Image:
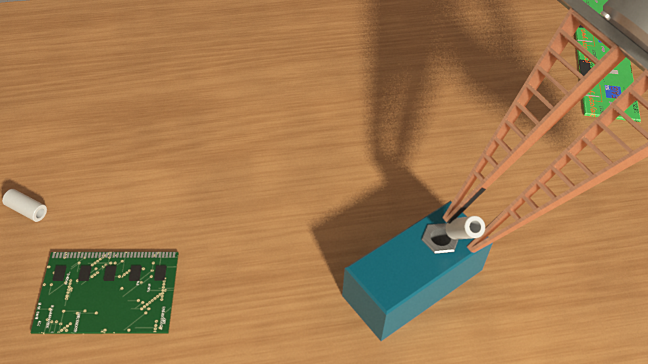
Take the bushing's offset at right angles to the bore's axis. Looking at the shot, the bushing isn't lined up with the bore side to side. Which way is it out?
Right

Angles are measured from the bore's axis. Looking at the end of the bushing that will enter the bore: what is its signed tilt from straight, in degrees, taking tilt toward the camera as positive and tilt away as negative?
-26°

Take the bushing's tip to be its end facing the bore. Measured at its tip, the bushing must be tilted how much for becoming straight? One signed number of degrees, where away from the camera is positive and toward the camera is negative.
-26°

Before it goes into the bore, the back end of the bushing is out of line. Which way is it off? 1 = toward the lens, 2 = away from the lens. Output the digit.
1

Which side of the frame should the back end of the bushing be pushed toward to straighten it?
Left

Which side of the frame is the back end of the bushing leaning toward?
Right

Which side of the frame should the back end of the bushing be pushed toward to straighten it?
Left
